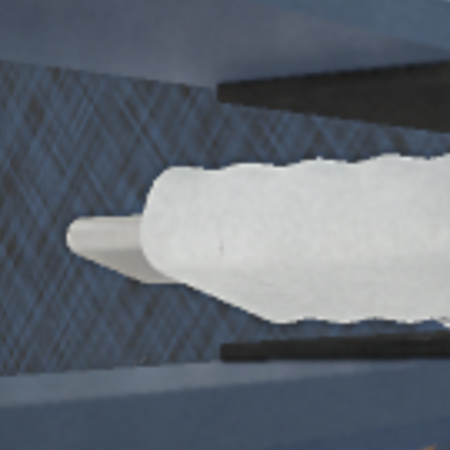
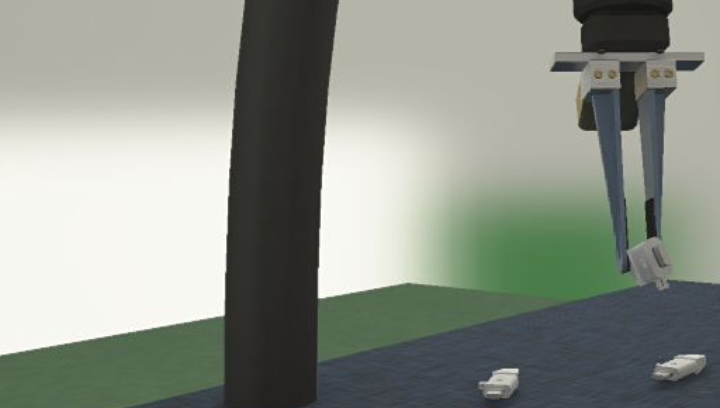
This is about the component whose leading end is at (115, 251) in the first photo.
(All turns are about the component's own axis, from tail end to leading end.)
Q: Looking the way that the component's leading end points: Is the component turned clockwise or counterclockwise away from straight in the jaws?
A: clockwise
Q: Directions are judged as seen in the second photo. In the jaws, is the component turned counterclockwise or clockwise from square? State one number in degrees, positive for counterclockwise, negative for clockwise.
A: 20
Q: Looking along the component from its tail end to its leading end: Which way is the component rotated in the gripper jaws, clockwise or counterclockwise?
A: clockwise
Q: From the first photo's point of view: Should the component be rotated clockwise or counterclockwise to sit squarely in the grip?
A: counterclockwise
